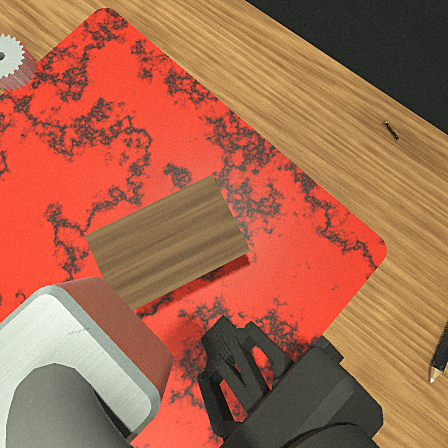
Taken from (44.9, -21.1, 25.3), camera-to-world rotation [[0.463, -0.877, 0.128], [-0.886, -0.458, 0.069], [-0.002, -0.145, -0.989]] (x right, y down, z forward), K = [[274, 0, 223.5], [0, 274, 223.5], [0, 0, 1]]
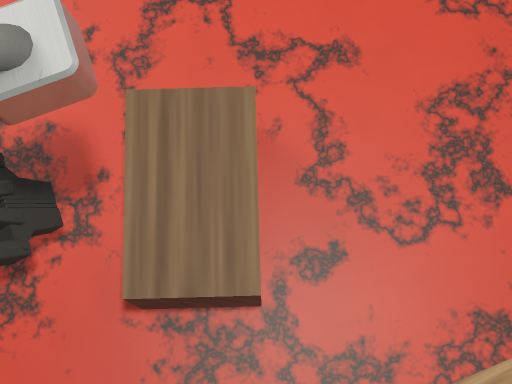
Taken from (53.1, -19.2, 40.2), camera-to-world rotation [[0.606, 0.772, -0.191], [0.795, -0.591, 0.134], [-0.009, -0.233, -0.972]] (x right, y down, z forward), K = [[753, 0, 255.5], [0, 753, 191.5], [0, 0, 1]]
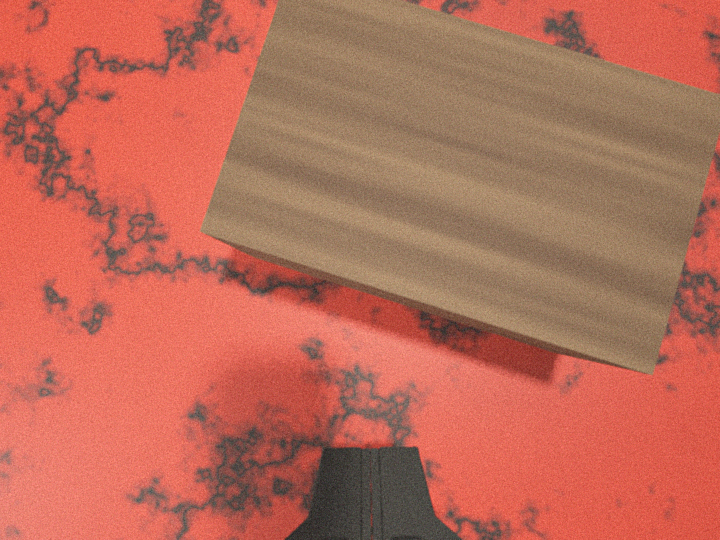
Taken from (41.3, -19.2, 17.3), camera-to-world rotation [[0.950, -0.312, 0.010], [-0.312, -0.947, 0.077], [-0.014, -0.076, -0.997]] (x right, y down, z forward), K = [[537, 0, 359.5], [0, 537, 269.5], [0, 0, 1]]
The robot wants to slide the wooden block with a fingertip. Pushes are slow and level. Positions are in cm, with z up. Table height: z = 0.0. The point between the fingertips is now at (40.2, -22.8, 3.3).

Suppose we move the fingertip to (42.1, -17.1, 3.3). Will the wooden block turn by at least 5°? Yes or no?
Yes

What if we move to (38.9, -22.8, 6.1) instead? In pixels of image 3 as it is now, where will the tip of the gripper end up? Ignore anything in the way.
(309, 521)

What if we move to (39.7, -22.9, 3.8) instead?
(354, 477)

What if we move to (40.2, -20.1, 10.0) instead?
(310, 407)
